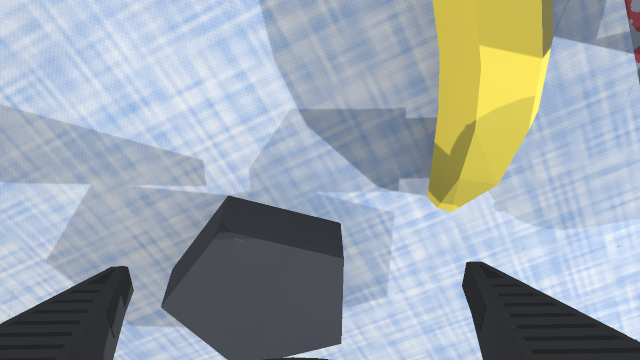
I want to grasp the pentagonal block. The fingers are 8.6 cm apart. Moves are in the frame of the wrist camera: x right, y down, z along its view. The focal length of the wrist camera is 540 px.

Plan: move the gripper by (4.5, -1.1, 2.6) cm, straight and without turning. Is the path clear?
No.

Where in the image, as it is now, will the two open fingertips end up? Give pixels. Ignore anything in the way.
(307, 227) and (586, 224)
